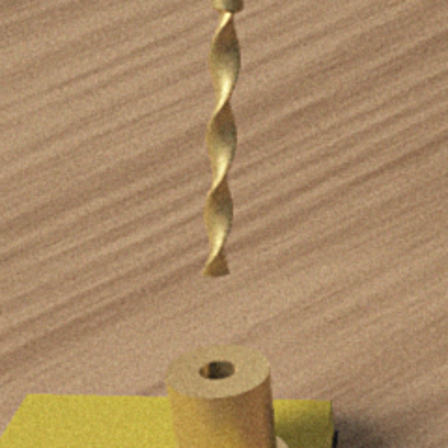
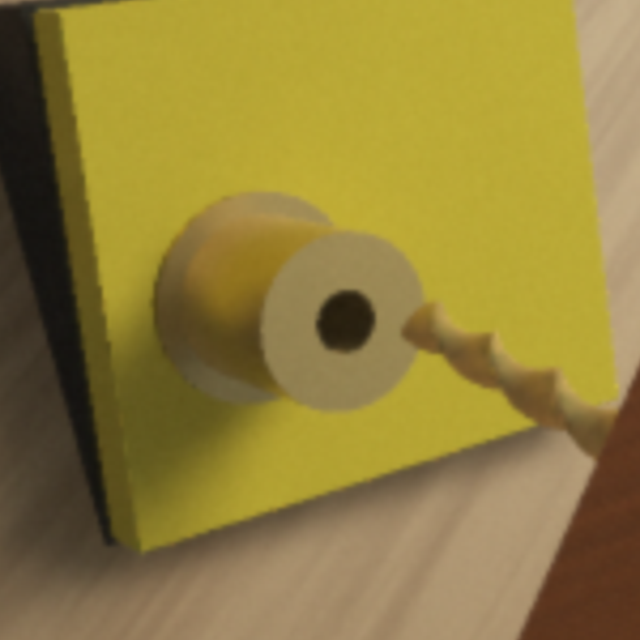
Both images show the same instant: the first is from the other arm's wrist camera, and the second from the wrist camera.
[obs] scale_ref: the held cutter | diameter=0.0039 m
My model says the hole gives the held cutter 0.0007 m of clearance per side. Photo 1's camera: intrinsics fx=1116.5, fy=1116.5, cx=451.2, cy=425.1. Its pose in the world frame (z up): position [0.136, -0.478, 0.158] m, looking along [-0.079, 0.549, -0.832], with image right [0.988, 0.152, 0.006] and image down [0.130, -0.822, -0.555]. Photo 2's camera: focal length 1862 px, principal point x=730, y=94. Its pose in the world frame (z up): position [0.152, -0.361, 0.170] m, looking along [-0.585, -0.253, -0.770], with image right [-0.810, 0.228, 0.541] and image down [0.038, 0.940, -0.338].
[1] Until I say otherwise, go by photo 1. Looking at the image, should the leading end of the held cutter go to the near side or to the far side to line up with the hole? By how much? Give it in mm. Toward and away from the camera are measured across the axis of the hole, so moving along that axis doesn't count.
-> Far side, 3.3 mm

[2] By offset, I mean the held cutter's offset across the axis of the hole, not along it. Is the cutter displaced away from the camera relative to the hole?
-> No

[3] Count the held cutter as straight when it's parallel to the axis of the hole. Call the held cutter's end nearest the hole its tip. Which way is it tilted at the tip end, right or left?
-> left

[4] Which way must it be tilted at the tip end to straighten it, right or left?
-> right

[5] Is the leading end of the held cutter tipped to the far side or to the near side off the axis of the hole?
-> Near side

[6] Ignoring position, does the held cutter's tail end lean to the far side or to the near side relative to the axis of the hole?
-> Far side
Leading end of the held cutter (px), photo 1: x=215, y=274
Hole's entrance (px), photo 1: x=217, y=370
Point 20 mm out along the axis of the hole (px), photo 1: x=202, y=241
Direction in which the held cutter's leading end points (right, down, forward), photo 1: [-0.14, 0.86, 0.49]
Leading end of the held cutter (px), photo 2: x=421, y=319
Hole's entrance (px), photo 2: x=346, y=321
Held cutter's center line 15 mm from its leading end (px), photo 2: x=509, y=371
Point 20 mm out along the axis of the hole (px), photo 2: x=473, y=357
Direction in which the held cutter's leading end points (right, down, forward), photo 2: [-0.53, -0.13, 0.84]
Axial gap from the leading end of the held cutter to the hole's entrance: 16.6 mm
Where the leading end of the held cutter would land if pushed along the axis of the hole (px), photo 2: x=319, y=292
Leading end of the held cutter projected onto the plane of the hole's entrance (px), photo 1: x=228, y=381
